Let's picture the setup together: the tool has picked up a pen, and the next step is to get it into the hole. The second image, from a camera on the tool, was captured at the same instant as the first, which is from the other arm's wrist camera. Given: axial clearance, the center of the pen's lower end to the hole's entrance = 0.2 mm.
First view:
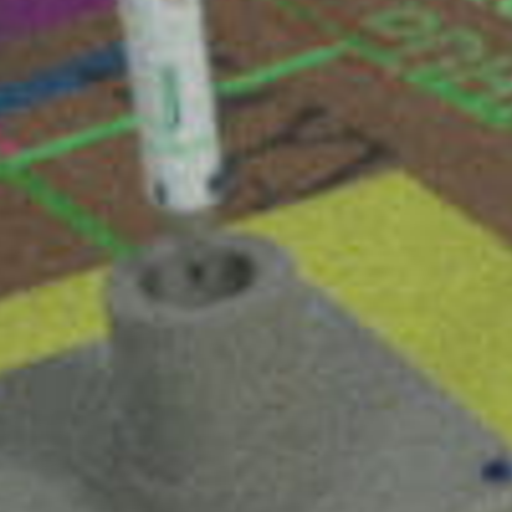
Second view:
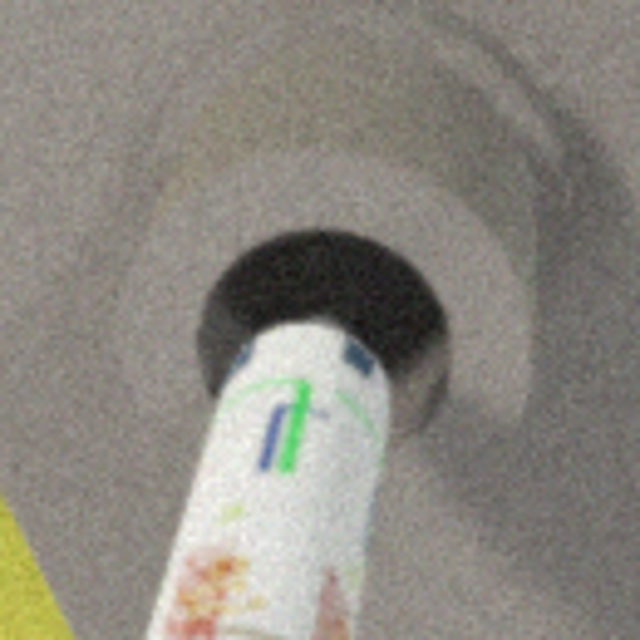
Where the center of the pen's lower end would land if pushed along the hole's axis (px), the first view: (198, 285)
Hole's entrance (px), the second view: (325, 350)
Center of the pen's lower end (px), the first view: (198, 284)
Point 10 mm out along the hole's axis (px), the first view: (188, 205)
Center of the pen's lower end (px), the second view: (327, 316)
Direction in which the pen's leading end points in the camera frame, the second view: [0.01, -0.47, 0.88]
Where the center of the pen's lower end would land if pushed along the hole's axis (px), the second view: (327, 315)
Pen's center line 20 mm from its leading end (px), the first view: (177, 137)
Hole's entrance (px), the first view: (198, 276)
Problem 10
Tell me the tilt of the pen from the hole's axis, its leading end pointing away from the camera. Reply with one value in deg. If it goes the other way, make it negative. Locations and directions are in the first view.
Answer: 0
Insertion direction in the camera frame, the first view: [0.09, 0.89, 0.45]
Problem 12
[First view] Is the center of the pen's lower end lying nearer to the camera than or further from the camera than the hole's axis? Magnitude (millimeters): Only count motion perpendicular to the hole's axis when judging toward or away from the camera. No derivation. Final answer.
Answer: 2.2 mm nearer
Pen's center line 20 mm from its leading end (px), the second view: (294, 458)
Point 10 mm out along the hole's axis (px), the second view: (309, 418)
